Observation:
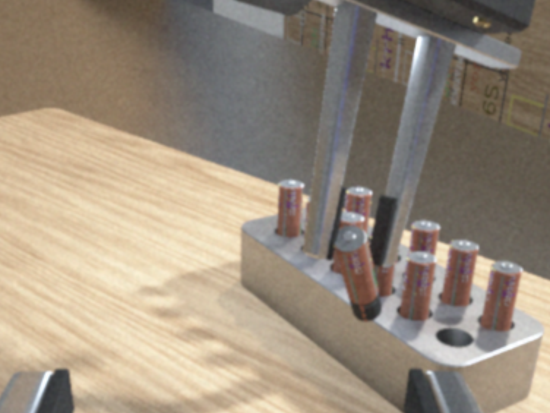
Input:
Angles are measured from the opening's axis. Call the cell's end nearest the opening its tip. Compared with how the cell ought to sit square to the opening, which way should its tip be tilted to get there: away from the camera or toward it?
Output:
Toward it
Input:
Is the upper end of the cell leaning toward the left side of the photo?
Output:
Yes
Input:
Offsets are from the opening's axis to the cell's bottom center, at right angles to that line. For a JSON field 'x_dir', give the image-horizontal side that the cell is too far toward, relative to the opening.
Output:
left
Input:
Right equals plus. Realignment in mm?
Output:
31 mm
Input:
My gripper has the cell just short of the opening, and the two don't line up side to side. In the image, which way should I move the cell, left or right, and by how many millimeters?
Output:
Right, 31 mm
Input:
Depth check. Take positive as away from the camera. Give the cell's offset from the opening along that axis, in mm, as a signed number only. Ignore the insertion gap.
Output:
+5
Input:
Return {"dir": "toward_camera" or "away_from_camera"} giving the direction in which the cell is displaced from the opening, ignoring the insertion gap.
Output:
{"dir": "away_from_camera"}
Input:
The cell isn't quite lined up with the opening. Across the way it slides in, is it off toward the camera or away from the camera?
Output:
away
